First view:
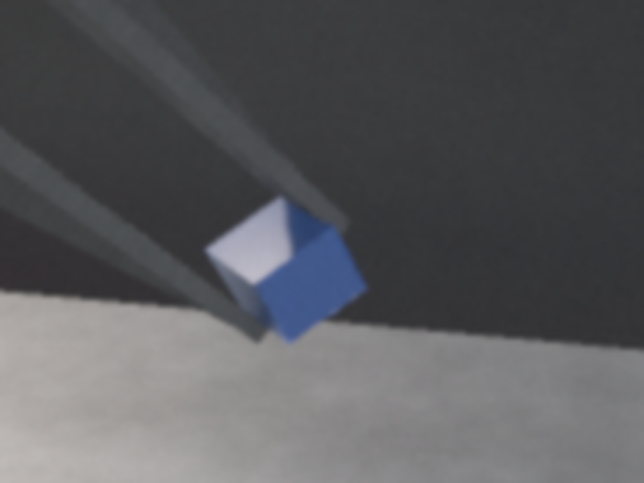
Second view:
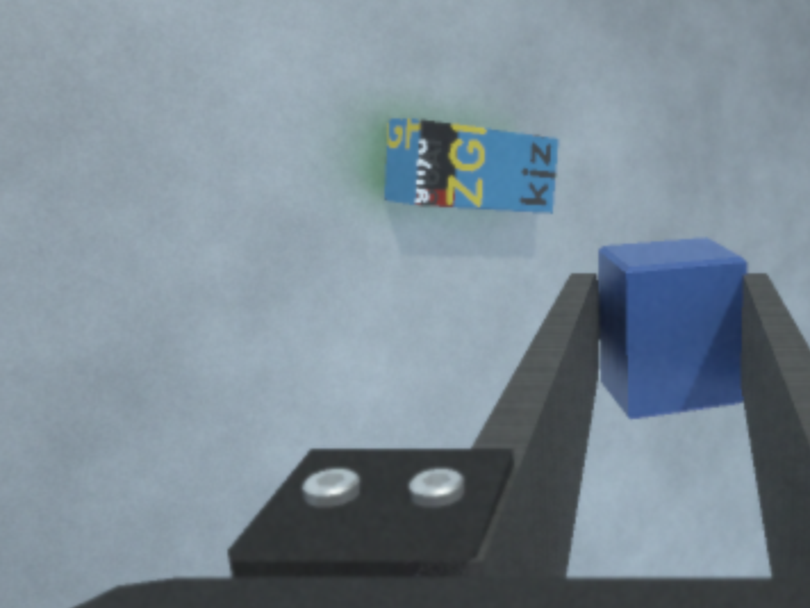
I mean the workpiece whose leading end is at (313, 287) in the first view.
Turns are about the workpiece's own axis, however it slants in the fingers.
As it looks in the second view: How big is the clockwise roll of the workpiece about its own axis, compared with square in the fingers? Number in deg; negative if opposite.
-20
